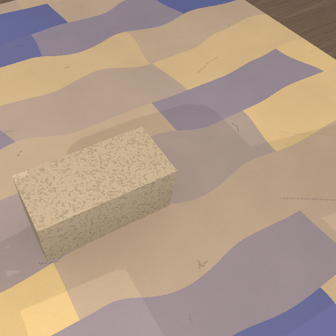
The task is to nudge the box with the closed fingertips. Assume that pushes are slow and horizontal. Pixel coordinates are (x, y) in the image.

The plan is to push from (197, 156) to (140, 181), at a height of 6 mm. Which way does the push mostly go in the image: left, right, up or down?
left

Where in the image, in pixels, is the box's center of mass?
(96, 191)

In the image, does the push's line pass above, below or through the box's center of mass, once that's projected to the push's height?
Through it

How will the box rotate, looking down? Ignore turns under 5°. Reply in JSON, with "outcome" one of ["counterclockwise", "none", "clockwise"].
{"outcome": "none"}
